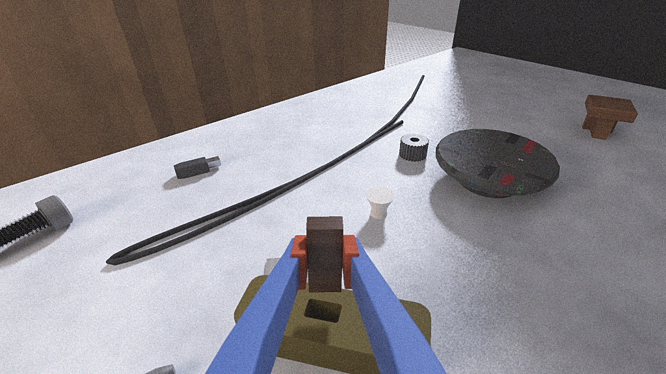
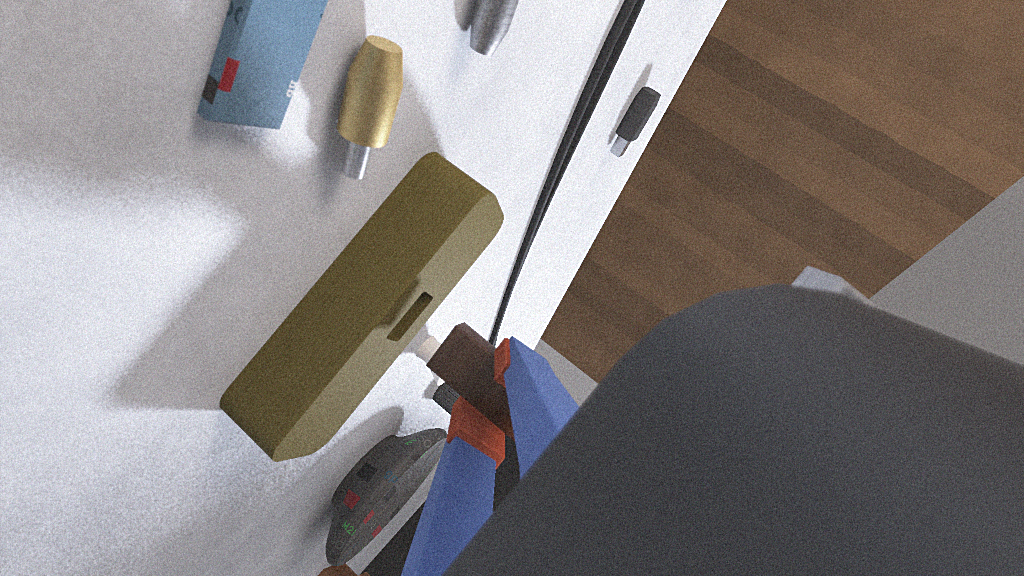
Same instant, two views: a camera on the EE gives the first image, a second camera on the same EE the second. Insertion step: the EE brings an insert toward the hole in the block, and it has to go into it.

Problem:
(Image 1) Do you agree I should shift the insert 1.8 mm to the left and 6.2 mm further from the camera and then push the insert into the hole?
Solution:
No. That move goes the wrong way. Swing the insert's back end 3 deg nearer to the camera, pivoting on its tip. Turn it 15 deg clockwise, as seen from its back end. Move the insert 1.8 mm to the left and 6.2 mm nearer to the camera. Then push it straight in.
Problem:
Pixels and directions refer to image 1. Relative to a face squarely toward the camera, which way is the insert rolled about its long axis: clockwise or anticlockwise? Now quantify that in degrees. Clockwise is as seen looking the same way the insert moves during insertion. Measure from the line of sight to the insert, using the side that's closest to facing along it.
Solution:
0 deg
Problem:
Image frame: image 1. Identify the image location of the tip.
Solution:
[325, 285]
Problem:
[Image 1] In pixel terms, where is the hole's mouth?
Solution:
[323, 310]
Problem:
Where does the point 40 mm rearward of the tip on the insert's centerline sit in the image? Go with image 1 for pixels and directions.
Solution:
[324, 223]
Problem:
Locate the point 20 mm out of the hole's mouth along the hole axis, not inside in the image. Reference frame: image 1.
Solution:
[321, 285]
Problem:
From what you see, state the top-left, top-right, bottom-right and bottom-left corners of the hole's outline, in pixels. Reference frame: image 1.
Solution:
[309, 298], [342, 304], [337, 323], [302, 316]
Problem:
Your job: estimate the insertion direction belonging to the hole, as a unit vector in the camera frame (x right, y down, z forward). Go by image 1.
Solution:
[0.02, 0.81, 0.58]
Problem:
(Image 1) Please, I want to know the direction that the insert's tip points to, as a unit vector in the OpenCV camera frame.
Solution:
[-0.01, 0.85, 0.53]
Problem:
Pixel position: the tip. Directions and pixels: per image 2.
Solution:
[445, 343]
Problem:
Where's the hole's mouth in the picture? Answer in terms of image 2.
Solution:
[410, 317]
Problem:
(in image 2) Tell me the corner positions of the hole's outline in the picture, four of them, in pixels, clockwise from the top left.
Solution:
[424, 290], [434, 297], [397, 342], [385, 338]
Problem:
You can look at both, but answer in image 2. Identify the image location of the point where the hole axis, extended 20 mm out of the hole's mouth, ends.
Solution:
[458, 357]
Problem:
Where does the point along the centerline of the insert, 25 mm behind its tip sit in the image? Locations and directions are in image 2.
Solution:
[506, 394]
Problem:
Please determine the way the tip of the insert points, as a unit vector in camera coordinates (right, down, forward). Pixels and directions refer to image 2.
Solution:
[-0.77, -0.62, 0.16]
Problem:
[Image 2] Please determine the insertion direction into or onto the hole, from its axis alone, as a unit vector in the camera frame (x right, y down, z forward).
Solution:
[-0.77, -0.59, 0.22]
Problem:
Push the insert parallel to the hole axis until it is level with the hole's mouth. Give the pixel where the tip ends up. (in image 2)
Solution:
[416, 319]
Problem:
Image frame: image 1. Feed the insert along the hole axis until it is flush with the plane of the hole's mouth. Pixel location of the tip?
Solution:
[325, 300]
